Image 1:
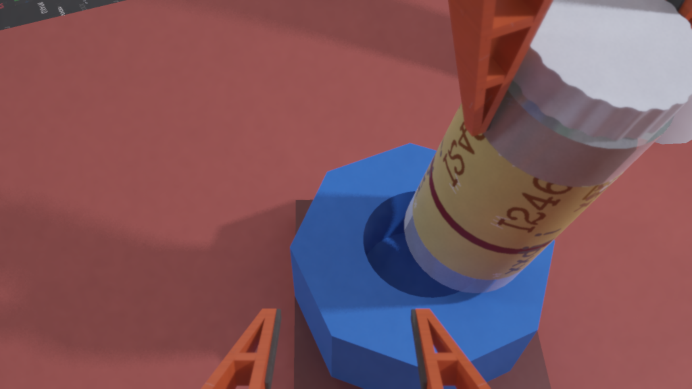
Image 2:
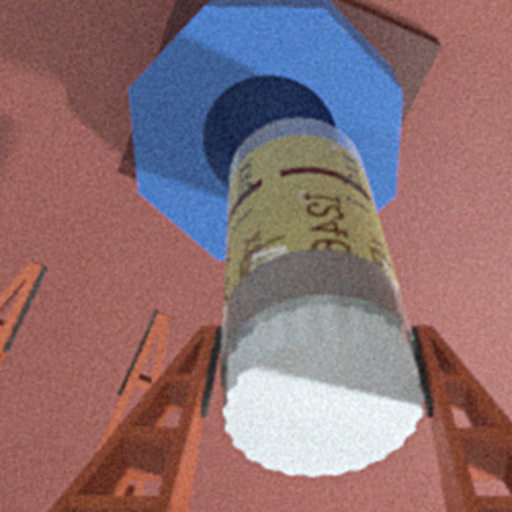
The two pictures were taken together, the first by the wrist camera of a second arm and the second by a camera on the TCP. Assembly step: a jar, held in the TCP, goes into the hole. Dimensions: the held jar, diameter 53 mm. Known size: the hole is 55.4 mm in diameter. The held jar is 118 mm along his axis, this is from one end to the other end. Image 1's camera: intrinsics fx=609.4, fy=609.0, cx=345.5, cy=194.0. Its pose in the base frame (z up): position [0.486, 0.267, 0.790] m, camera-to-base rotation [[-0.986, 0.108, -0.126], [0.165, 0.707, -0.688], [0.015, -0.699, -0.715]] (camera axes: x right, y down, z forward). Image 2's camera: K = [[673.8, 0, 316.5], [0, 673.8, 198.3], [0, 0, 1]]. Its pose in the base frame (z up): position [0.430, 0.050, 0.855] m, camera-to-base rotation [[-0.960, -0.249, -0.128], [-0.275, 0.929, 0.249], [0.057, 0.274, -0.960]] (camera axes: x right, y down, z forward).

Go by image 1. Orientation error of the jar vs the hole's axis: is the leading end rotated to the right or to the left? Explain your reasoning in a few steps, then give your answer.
Leading end at (464, 235)
50 mm back along its center line: (510, 172)
If it were straight, that would be at (489, 160)
The difference has a component of 23.6 px to the right
At about 2.89 px/mm, that's 23.6 / 2.89 = 8.2 mm
Its tail end leans asin(8.2 / 50) = 9° that way, so its leading end points to the left
Answer: Left

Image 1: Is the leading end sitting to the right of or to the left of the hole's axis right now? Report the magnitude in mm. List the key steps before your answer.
Leading end at (464, 235), hole at (425, 241)
Gap along the axis ≈ 12.1 mm
Pushed straight in, it lands at (459, 250)
Its miss has a component of 35.0 px to the right
Scale that way ≈ 2.3 px/mm
Offset = 35.0 / 2.3 = 15.2 mm
Answer: Right, 15.2 mm
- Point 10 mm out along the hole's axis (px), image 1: (428, 228)
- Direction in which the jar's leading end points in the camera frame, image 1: [-0.16, 0.50, 0.85]
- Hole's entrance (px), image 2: (270, 141)
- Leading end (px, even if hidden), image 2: (296, 176)
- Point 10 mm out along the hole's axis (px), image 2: (268, 150)
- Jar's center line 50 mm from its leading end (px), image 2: (305, 251)
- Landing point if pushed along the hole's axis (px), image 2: (297, 165)

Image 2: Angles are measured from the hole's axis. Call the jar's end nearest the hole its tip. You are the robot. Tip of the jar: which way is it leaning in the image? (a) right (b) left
b

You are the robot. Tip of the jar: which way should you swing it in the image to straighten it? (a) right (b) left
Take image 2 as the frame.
a
